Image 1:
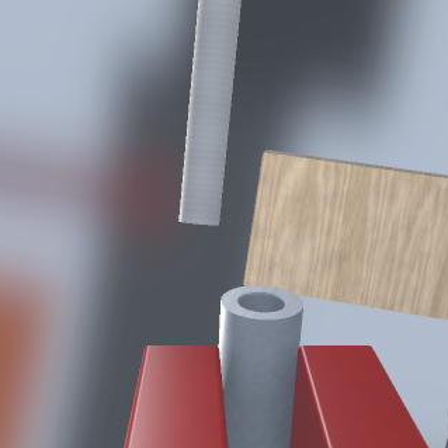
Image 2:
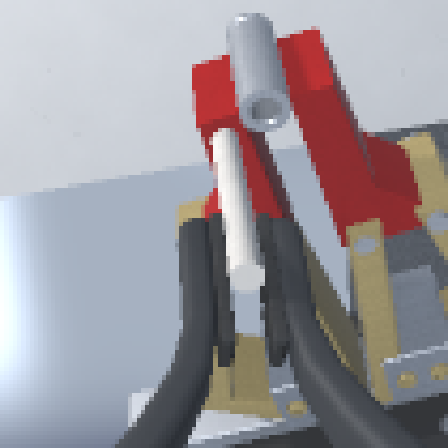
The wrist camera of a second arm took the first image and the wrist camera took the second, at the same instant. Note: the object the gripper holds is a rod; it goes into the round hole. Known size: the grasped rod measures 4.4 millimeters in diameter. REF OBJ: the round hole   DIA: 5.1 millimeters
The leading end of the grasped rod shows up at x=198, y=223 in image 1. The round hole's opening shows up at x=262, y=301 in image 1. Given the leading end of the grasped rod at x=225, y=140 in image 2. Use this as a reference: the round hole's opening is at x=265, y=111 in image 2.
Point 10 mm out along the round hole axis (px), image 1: x=268, y=214
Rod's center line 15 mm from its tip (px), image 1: x=212, y=79
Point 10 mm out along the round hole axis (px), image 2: x=272, y=147
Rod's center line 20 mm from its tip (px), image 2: x=233, y=191
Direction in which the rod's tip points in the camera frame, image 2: [0.03, -0.42, 0.91]
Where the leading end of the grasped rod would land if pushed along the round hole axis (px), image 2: x=221, y=111
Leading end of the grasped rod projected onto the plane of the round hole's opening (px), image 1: x=196, y=291
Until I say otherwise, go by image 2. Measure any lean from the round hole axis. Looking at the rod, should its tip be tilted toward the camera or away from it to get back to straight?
toward
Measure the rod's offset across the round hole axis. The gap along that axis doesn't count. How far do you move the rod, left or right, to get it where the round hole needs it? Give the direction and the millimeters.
7.5 mm right
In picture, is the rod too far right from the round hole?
No
